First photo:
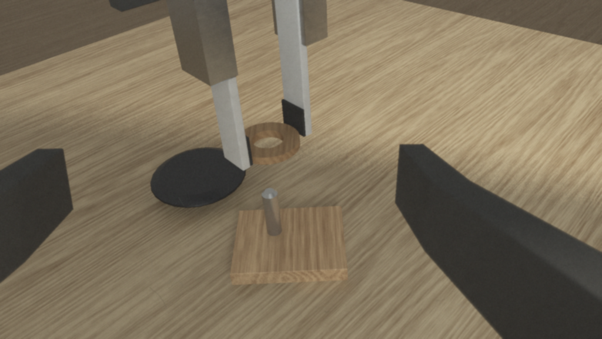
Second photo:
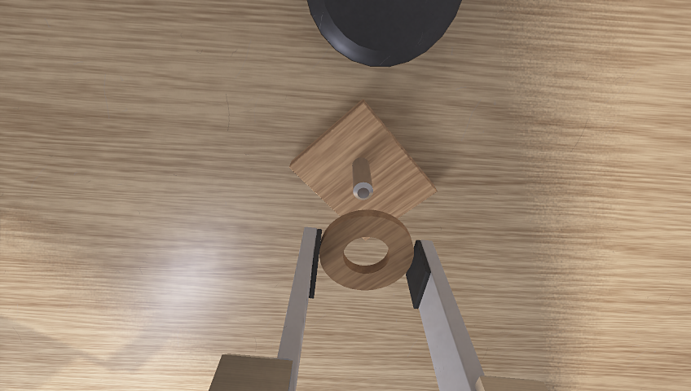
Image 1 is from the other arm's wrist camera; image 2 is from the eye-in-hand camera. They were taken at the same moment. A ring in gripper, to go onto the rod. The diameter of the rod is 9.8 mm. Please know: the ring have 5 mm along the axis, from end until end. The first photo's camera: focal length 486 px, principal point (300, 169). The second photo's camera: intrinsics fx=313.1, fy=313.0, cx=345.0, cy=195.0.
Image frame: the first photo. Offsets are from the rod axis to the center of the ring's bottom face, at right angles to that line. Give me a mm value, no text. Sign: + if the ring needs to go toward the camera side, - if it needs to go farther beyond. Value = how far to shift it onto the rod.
-4

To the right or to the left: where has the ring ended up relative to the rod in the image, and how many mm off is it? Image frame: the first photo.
To the right, 3 mm
